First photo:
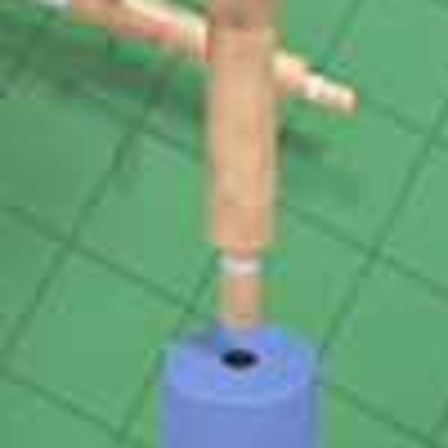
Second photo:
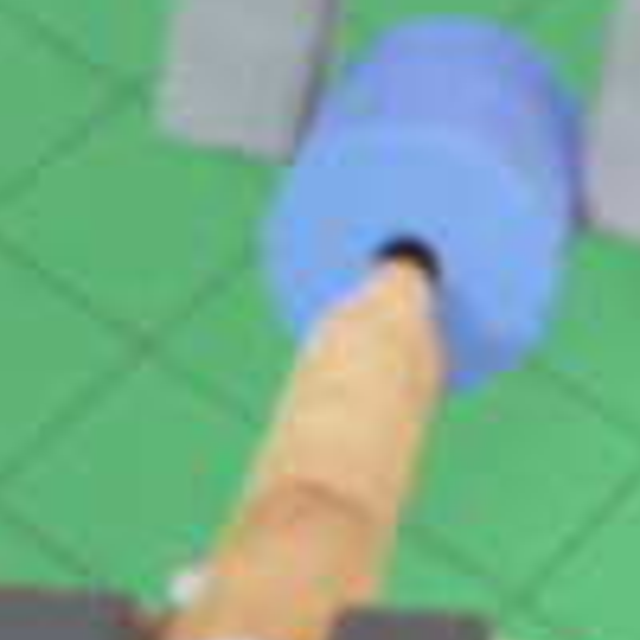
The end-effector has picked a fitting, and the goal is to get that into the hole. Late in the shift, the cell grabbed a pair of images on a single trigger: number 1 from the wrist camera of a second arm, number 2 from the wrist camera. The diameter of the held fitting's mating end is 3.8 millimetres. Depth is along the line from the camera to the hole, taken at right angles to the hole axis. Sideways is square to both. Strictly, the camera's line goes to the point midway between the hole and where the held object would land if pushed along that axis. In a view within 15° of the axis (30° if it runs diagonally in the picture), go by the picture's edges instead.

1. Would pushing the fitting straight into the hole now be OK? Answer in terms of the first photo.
Yes. It's lined up and straight, so push it straight in.
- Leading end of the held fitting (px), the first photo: (240, 319)
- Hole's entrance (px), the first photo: (240, 359)
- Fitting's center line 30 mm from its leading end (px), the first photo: (241, 51)
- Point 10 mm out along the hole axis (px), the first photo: (240, 274)
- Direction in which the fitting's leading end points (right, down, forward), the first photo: [-0.02, 0.97, 0.25]
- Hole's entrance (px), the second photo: (407, 266)
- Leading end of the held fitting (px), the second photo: (396, 293)
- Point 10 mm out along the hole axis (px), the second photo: (384, 328)
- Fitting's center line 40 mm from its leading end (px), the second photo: (280, 613)
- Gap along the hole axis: 5 mm
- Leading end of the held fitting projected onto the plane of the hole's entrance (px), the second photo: (407, 264)
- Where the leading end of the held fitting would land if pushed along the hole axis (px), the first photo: (240, 360)
